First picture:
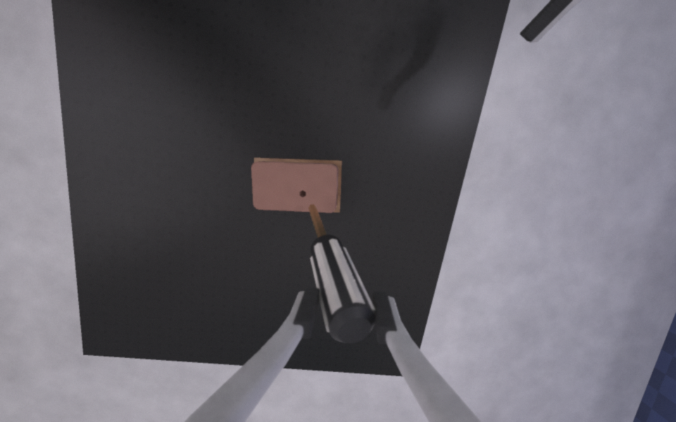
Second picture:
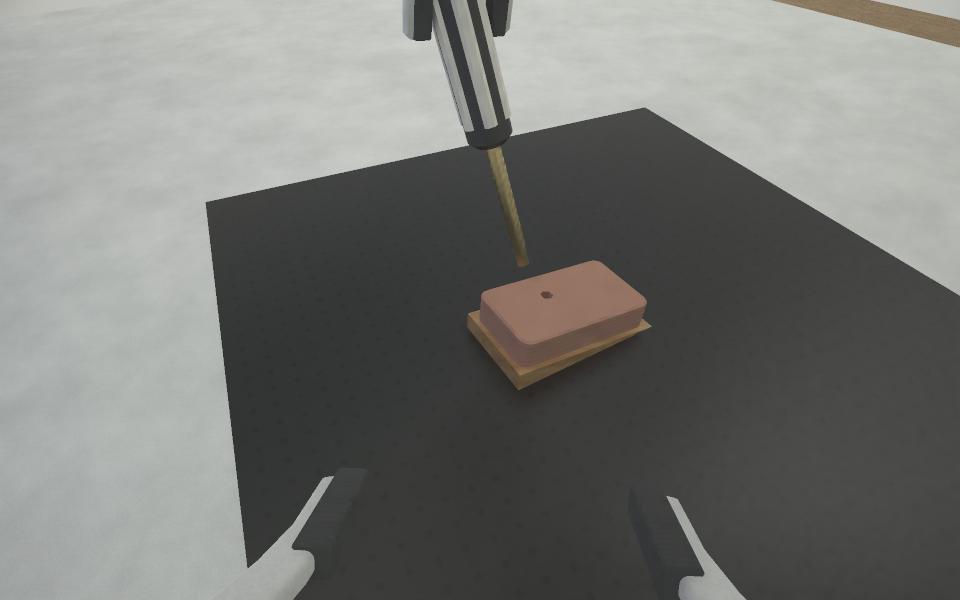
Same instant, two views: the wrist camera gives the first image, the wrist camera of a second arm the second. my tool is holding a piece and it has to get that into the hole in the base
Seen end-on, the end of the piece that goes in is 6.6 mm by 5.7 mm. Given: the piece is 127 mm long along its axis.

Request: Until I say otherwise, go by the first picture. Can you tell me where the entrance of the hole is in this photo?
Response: [302, 193]

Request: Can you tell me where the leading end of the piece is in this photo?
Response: [312, 207]

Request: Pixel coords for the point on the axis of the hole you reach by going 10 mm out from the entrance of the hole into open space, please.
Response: [300, 195]

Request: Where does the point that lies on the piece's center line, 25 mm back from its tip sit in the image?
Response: [316, 219]

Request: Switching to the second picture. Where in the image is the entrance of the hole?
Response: [546, 294]

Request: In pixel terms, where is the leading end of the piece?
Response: [523, 263]

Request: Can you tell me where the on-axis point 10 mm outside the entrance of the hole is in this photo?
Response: [549, 278]

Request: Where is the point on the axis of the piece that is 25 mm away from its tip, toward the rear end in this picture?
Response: [511, 219]

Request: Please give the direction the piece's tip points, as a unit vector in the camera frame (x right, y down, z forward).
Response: [0.26, 0.77, 0.58]

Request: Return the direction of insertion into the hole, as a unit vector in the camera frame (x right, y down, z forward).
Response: [-0.08, 0.79, 0.61]

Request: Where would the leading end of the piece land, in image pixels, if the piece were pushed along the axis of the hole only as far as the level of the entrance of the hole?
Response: [519, 291]

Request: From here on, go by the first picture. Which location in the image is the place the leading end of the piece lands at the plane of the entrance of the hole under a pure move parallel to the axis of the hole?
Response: [315, 203]

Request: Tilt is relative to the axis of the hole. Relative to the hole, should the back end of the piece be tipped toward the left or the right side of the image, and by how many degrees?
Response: Toward the left side, 16 degrees

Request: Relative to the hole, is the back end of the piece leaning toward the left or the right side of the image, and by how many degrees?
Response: Toward the right side, 16 degrees

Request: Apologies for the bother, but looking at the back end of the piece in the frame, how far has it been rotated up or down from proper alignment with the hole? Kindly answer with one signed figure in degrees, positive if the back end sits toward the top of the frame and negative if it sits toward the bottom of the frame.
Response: -11°

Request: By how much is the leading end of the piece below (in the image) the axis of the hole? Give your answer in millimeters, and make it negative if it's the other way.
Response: 8.6

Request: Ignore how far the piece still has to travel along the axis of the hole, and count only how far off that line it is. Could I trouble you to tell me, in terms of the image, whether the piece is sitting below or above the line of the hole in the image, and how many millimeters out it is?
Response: Below, 8.6 mm

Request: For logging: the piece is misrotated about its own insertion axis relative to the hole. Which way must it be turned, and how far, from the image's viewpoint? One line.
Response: counterclockwise 24 degrees

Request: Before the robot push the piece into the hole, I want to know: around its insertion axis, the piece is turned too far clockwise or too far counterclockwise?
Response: Too far clockwise
